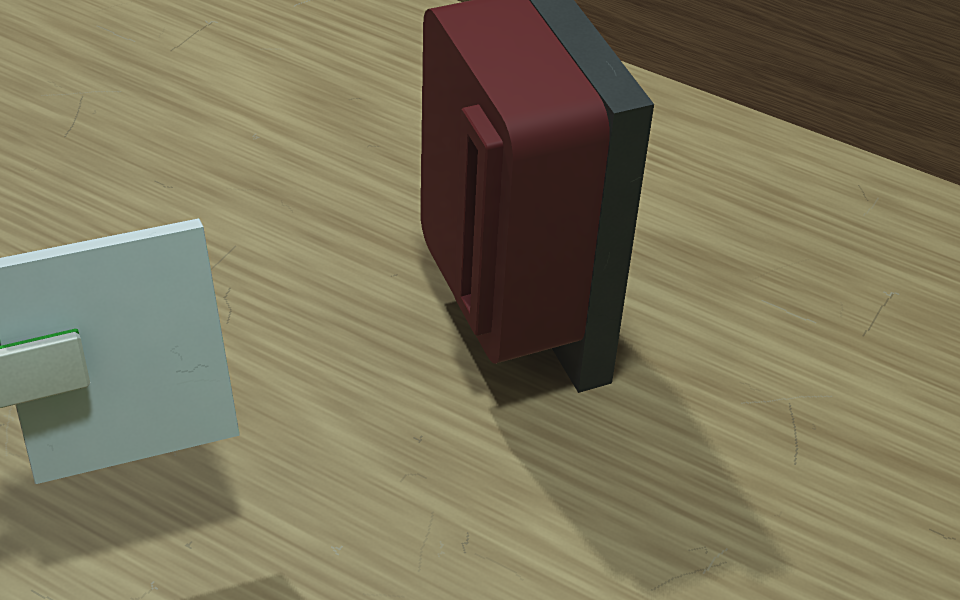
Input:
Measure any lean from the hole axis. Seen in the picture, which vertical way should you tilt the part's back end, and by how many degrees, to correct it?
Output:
Down, 2°

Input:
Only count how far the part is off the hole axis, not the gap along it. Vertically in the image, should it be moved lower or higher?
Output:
Higher

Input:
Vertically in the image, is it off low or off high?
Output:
Low

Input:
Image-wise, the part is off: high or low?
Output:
Low

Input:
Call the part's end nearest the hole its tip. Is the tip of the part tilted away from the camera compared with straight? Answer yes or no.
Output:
no

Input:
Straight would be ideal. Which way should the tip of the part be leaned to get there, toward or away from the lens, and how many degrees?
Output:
Away from the lens, 2°

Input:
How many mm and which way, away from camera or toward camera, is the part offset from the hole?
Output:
8.8 mm toward the camera.
